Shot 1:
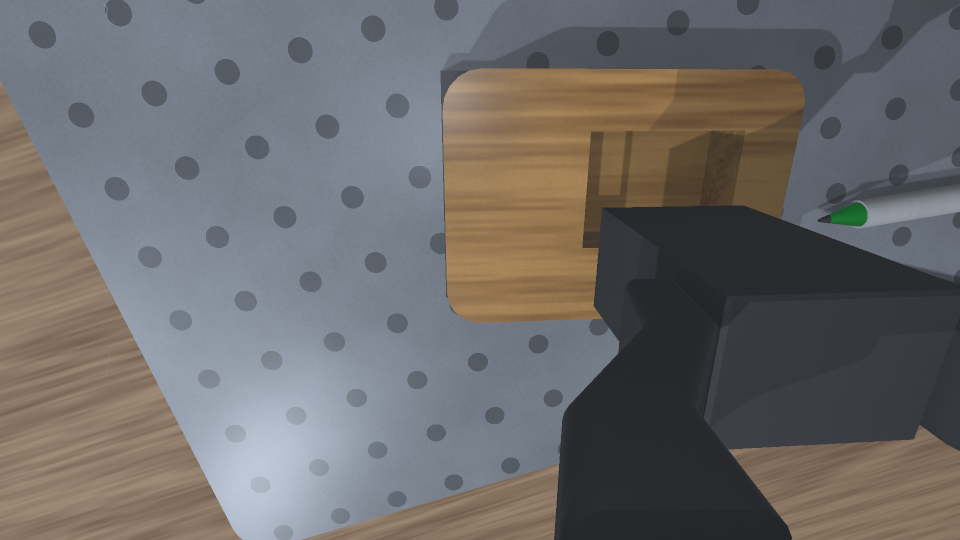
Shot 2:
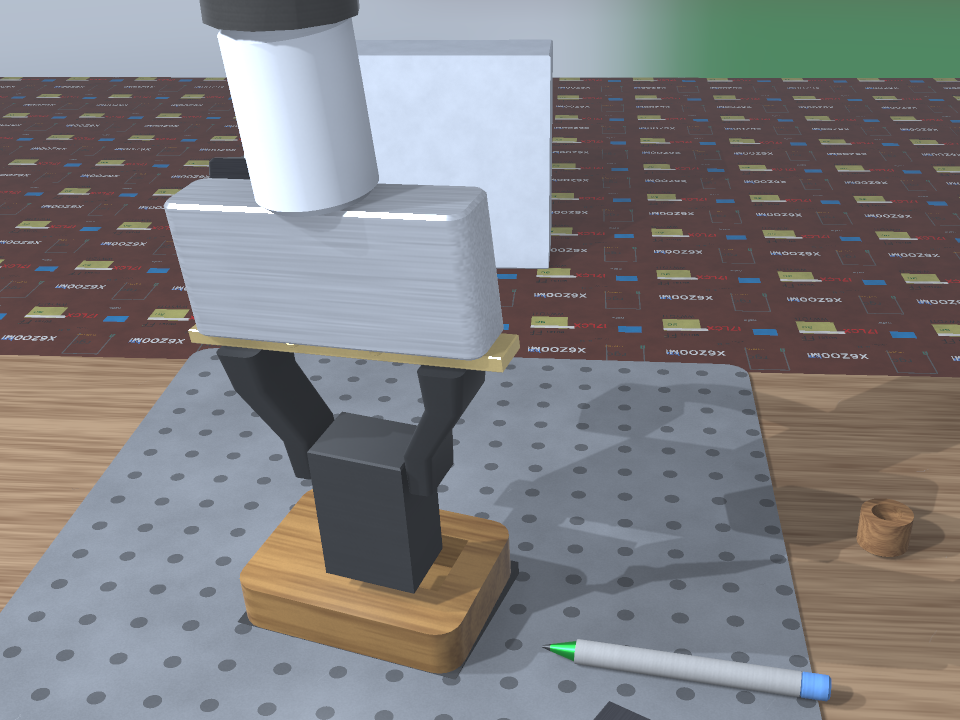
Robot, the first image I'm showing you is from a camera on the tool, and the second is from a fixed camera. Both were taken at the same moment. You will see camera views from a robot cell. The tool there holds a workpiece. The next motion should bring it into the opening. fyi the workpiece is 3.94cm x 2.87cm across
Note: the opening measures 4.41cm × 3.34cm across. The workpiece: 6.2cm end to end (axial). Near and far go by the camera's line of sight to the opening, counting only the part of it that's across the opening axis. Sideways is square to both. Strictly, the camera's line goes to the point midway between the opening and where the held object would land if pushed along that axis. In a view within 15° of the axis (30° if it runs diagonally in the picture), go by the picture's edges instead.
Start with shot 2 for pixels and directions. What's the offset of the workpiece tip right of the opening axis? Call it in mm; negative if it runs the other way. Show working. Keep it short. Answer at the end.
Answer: Tip at [385, 561], opening at [405, 554]
Gap along the axis ≈ 9.5 mm
Pushed straight in, it lands at [387, 579]
Its miss has a component of 21.3 px left
Scale that way ≈ 2.39 px/mm
Offset = 21.3 / 2.39 = 8.9 mm
Answer: -8.9
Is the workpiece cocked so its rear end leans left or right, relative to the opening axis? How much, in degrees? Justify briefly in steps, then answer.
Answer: Tip at [385, 561]
50 mm back along its center line: [372, 463]
If it were straight, that would be at [372, 463]
The difference has a component of 0.0 px left
At about 2.59 px/mm, that's 0.0 / 2.59 = 0.0 mm
Its rear end leans asin(0.0 / 50) = 0° that way
Answer: 0°
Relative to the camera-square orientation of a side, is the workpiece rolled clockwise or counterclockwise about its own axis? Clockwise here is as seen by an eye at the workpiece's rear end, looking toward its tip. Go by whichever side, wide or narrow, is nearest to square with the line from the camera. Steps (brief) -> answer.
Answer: Across its tip, its midline runs from [344, 552] to [427, 571]
Square to the camera, that would run from [339, 568] to [430, 555]
So it's rolled about 30° clockwise
Answer: clockwise
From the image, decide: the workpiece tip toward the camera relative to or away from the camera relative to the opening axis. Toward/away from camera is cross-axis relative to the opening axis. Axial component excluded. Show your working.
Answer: Shot 2: tip at [385, 561], opening at [405, 554]
Shot 1: tip at [665, 256], opening at [661, 191]
Let g be the gap along the axis, d the offset away from shot 2's camera, and s the offset to the right in shot 2
s ≈ -8.9 mm
In shot 2 it looks -1.9 mm out along the axis: 0.76 g + 0.65 d + 0.01 s = -1.9
In shot 1 it looks 9.4 mm out along the axis: 0.45 g - 0.71 d + 0.54 s = 9.4
Solving: g = 9.6 mm, d = -14.0 mm
Answer: toward
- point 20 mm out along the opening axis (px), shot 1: [695, 206]
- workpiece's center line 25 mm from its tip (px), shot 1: [711, 289]
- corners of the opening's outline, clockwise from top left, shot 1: [591, 131], [745, 130], [724, 244], [582, 248]
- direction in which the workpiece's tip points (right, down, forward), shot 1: [-0.07, -0.34, 0.94]
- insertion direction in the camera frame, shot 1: [-0.07, -0.34, 0.94]
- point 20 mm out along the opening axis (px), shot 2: [401, 517]
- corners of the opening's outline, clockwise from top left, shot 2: [376, 520], [468, 540], [437, 591], [341, 568]
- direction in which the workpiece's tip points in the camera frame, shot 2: [0.06, 0.85, 0.52]
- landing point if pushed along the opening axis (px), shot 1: [651, 246]
